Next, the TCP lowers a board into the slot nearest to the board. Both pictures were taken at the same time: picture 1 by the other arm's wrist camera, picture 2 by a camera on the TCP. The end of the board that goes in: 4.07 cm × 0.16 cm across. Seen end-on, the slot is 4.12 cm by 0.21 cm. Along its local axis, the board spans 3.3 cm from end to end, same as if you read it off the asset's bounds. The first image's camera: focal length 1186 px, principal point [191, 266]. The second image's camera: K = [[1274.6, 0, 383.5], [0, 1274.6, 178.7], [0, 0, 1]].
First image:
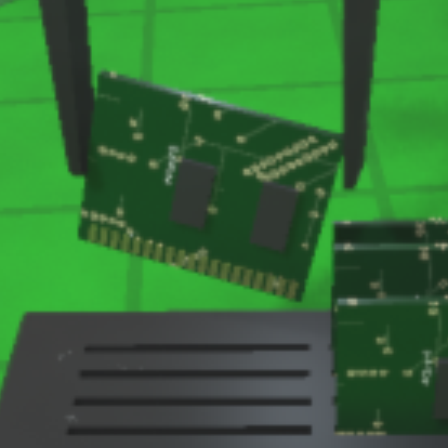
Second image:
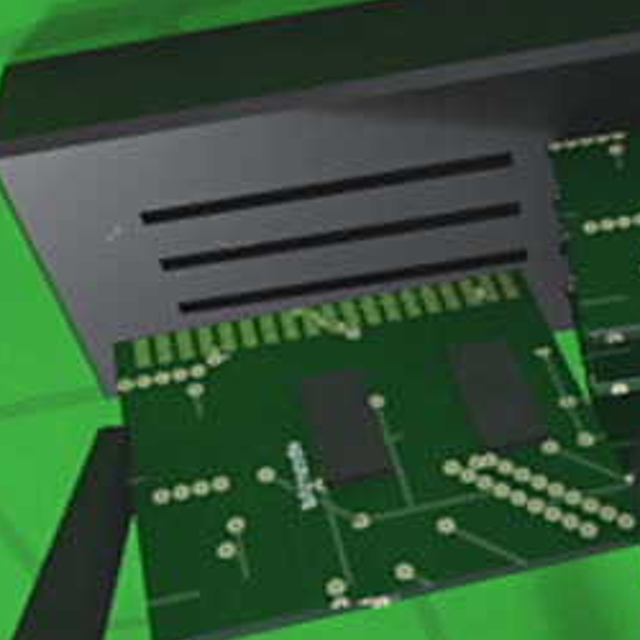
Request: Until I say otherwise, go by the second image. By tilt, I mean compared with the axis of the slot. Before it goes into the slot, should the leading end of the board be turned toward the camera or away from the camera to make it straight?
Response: toward

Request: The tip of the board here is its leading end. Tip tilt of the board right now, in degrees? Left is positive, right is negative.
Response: +12.6°

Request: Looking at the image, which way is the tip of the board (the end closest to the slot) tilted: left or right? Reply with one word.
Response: left

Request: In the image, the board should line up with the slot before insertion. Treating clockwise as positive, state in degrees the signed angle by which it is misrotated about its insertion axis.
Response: +10.7°

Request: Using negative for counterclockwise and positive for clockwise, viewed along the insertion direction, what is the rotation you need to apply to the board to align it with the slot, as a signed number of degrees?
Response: -10.7°

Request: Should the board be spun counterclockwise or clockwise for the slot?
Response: Counterclockwise
